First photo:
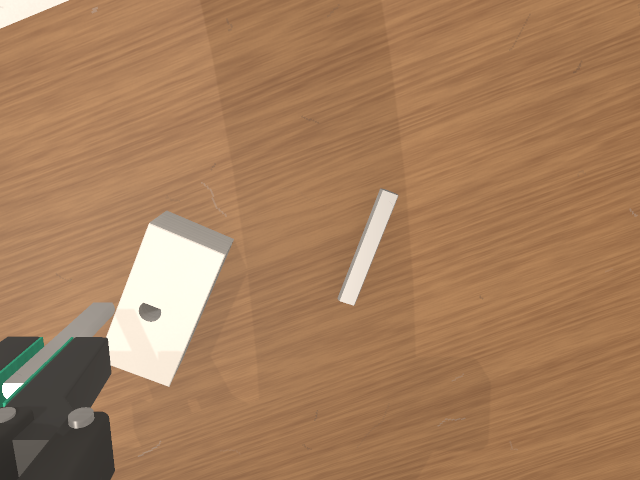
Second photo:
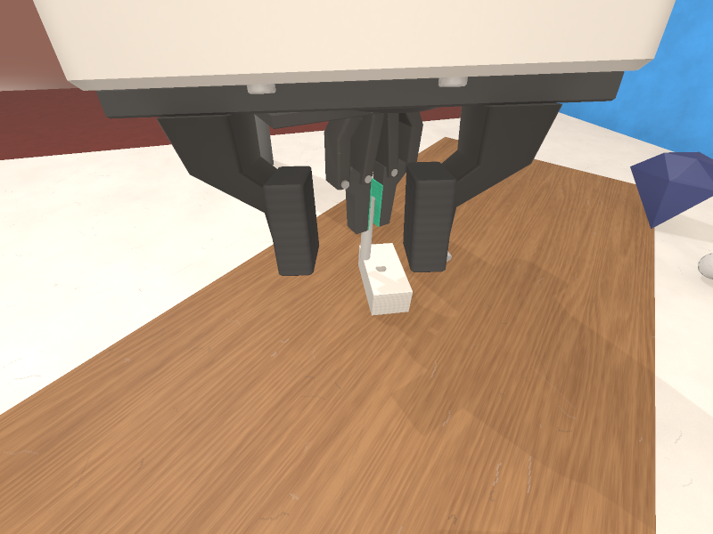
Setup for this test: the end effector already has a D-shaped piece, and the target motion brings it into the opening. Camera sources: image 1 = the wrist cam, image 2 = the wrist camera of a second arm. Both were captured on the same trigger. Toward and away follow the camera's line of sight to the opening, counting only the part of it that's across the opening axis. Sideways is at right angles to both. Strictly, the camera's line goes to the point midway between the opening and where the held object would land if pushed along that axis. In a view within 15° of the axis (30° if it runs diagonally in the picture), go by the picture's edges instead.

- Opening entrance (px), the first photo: (150, 311)
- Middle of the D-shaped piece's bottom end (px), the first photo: (103, 308)
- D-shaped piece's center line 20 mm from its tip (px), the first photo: (75, 335)
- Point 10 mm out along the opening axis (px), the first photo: (140, 323)
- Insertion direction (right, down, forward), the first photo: [-0.03, -0.26, 0.96]
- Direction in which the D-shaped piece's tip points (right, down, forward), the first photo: [-0.03, -0.26, 0.96]
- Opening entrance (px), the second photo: (381, 268)
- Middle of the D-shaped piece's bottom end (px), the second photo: (365, 257)
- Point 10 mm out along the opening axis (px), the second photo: (382, 258)
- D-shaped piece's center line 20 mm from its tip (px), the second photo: (366, 234)
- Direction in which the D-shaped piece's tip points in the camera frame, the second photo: [-0.04, 0.76, 0.65]
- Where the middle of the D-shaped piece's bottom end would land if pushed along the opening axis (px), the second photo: (364, 268)
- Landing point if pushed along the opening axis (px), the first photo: (116, 295)
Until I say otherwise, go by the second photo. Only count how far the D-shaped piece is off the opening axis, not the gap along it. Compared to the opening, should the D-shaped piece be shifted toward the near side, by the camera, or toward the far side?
Toward the far side, 2.3 mm.
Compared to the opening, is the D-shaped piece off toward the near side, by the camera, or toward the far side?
Toward the near side, 2.3 mm.
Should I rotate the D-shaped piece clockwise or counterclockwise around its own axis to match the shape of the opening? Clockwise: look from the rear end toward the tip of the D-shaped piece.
Clockwise
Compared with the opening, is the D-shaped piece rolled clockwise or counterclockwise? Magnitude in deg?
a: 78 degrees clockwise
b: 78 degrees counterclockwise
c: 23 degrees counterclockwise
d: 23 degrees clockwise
c
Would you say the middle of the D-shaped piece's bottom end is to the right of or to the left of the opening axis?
Left
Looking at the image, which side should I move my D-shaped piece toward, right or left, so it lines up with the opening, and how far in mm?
Right, 12.9 mm
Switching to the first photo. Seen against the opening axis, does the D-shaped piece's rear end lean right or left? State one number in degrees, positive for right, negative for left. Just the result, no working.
0
